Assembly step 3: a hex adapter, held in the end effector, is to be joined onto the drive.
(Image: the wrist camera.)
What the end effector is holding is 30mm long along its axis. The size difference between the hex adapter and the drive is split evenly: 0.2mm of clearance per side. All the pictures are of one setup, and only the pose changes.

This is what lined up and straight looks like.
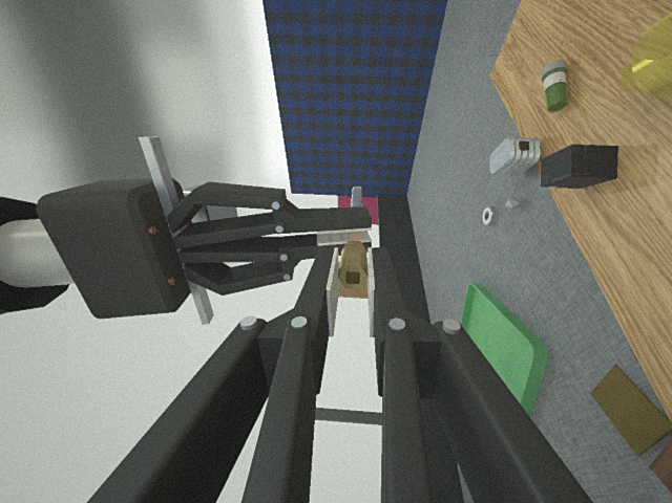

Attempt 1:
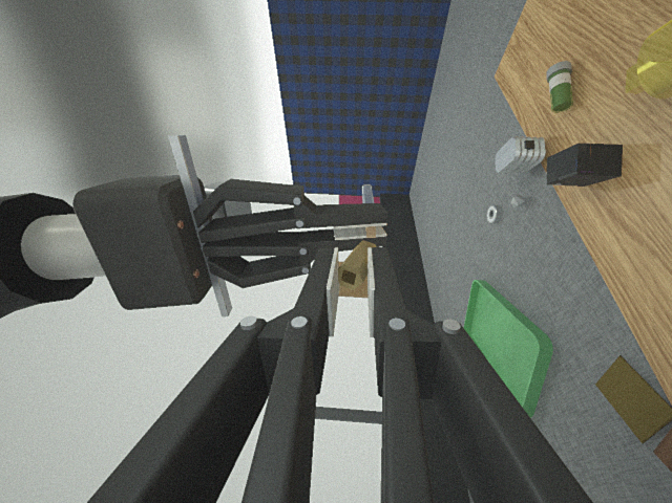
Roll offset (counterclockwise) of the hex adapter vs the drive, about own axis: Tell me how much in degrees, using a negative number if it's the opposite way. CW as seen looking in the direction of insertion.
-12
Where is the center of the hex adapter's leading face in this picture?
(367, 251)
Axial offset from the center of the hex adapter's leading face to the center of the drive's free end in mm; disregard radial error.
28.1 mm

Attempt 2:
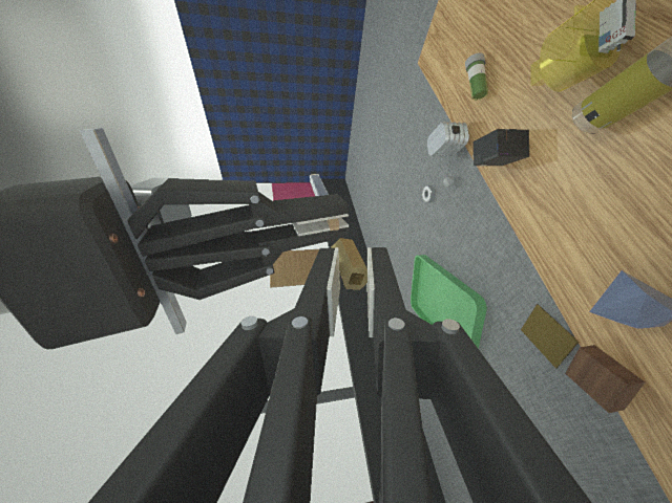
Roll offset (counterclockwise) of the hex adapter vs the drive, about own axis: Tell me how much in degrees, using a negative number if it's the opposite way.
-17
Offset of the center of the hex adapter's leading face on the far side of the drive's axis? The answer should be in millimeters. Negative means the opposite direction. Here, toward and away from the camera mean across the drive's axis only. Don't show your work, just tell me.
1.7
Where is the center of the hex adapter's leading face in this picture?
(343, 248)
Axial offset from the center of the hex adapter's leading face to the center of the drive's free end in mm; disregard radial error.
29.2 mm

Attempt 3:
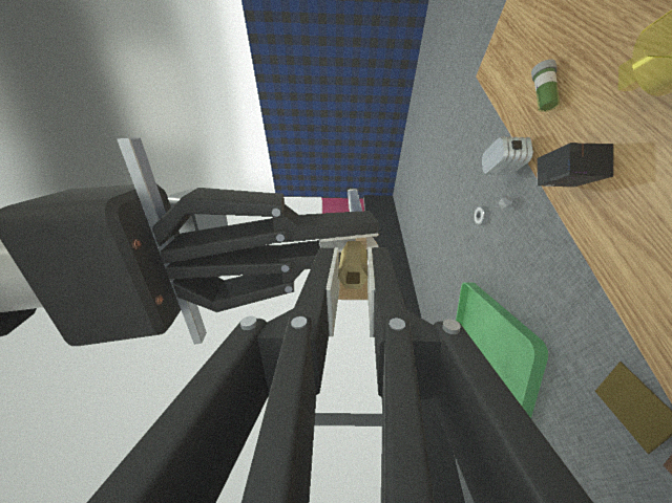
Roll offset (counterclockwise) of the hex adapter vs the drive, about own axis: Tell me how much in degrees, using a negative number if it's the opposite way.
0
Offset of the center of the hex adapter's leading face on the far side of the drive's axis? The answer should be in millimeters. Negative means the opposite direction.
0.0
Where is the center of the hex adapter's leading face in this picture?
(354, 251)
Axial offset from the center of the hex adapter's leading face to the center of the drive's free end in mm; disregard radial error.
6.0 mm

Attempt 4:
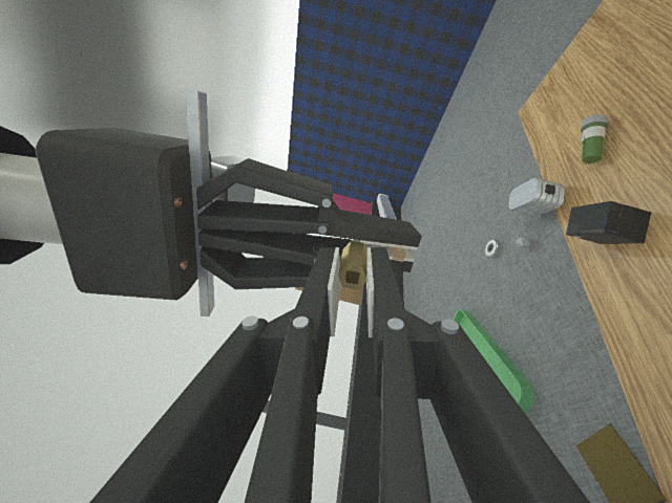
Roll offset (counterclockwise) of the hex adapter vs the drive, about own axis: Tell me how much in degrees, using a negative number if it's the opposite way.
3
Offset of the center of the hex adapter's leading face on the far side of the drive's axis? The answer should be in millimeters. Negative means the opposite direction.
-7.3
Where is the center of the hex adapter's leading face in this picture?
(355, 251)
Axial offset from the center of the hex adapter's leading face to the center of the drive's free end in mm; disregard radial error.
1.1 mm

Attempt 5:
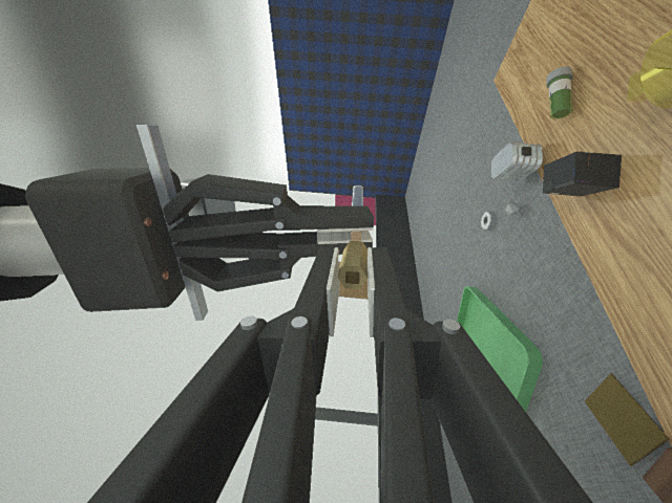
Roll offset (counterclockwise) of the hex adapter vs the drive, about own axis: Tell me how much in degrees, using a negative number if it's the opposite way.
2
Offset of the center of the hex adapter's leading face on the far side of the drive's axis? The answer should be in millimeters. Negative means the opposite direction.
1.6
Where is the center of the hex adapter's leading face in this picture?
(356, 251)
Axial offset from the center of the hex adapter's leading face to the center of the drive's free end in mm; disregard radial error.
15.0 mm

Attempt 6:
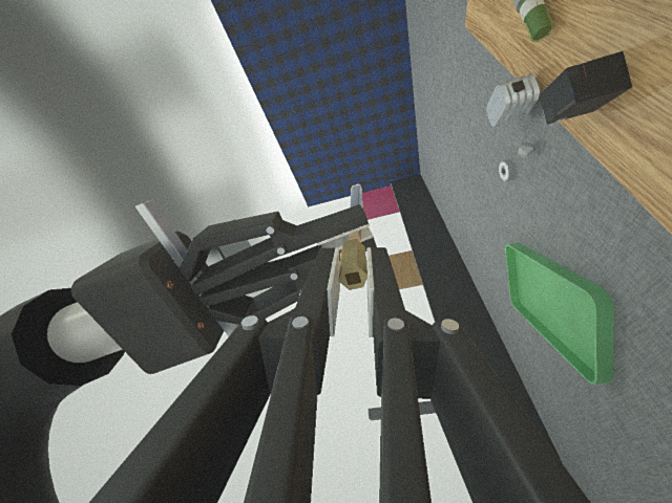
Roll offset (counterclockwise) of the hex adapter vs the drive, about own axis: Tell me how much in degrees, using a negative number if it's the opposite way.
-4
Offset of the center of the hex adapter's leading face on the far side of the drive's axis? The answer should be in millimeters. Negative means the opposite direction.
-0.6
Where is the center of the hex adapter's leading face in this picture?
(352, 249)
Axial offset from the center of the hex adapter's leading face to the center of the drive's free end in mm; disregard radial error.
15.7 mm

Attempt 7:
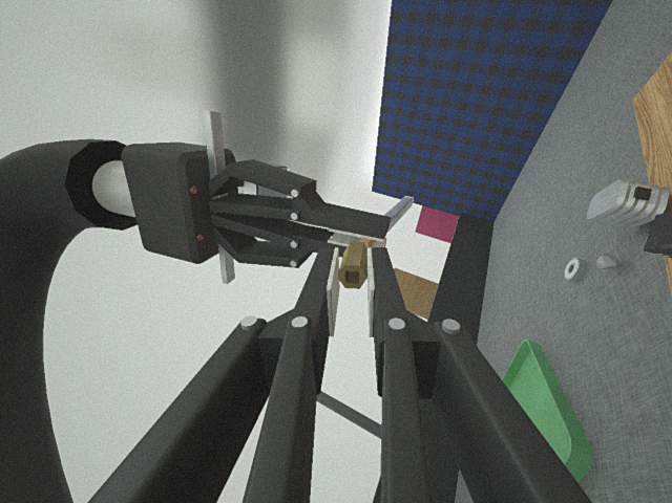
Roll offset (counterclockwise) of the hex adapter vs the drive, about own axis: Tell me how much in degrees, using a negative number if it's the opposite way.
8
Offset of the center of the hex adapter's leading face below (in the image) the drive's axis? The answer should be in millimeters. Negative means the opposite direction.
0.0
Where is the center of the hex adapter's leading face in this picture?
(356, 251)
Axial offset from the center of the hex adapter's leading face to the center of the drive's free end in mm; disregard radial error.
9.9 mm
